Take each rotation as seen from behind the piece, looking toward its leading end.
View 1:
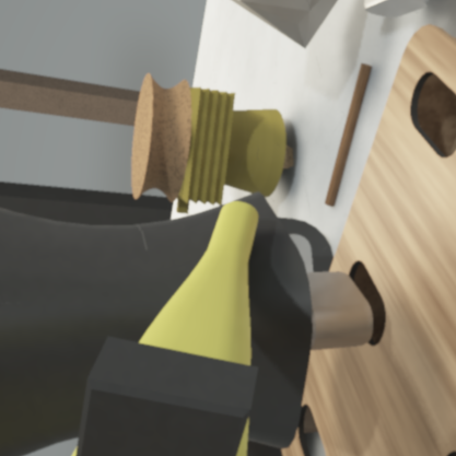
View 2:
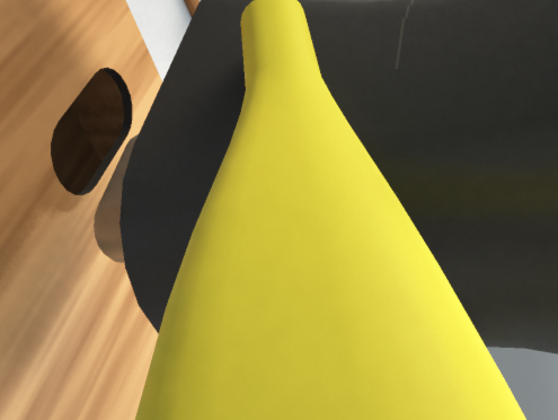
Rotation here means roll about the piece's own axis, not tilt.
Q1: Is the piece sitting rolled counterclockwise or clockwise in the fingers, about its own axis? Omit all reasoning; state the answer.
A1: Counterclockwise
